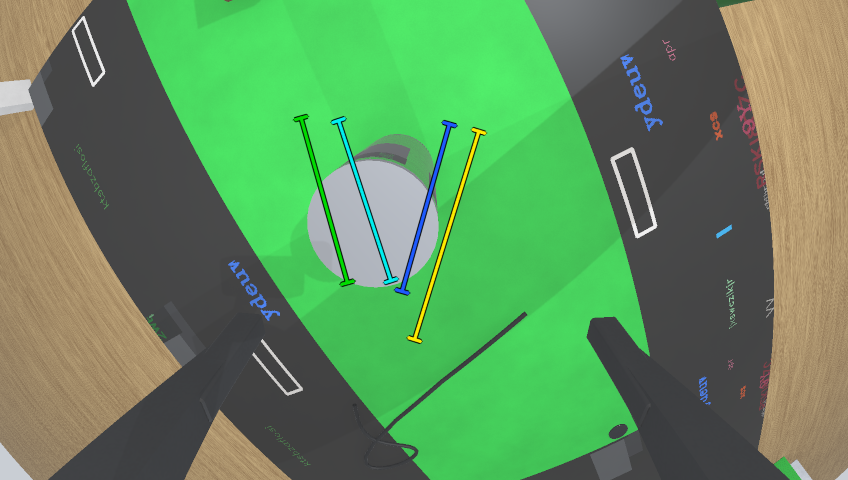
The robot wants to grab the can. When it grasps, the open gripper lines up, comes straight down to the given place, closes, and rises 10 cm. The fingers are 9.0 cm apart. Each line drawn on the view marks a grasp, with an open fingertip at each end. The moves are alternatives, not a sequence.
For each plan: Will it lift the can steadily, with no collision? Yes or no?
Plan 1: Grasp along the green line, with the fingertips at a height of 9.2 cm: No
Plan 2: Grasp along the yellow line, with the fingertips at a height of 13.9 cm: No
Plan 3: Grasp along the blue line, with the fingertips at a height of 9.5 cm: No
